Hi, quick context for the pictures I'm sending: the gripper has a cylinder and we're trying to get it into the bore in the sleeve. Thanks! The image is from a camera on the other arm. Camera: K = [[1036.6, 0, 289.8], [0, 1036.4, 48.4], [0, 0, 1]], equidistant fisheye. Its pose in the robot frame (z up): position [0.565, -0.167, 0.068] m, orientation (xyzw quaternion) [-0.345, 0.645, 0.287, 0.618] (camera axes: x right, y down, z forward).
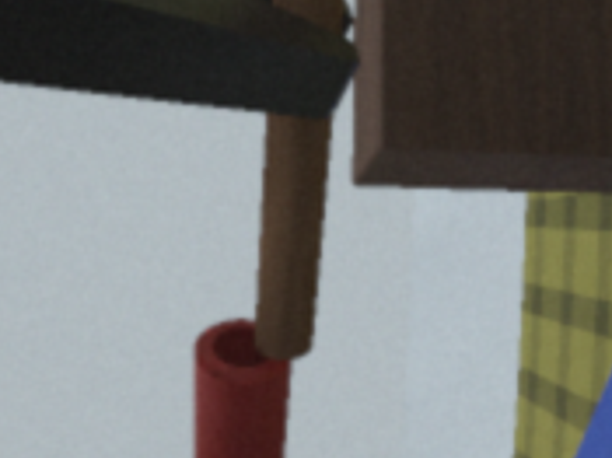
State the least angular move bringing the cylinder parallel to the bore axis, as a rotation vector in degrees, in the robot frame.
[0, 0, 0]
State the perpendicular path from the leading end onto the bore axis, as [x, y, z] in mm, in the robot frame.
[-0.5, -0.2, 3.1]
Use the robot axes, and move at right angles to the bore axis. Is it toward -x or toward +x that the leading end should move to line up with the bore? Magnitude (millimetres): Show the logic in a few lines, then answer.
Move to the right ≈ -3.1 mm, along [-0.04, -0.05, -1.00]
Move further from the camera ≈ -0.7 mm, along [0.87, 0.48, -0.06]
x: -3.1 × -0.04 + -0.7 × 0.87 = -0.5 mm
Answer: 0.5 mm -x
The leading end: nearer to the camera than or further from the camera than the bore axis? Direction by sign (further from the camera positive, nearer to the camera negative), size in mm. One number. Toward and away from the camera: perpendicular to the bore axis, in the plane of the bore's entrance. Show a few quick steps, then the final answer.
Leading end at (283, 341), bore at (243, 346)
Gap along the axis ≈ 0.2 mm
Pushed straight in, it lands at (283, 342)
Its miss has a component of 6.2 px further from the camera
Scale that way ≈ 8.33 px/mm
Offset = 6.2 / 8.33 = 0.7 mm
Answer: 0.7
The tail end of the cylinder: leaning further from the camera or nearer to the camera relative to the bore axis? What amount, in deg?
0 degrees
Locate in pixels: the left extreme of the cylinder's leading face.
(254, 339)
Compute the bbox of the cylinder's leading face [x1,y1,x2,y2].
[254, 322, 313, 360]
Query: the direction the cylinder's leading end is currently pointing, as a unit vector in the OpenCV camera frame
[-0.06, 0.91, 0.41]
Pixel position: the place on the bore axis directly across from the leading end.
(243, 345)
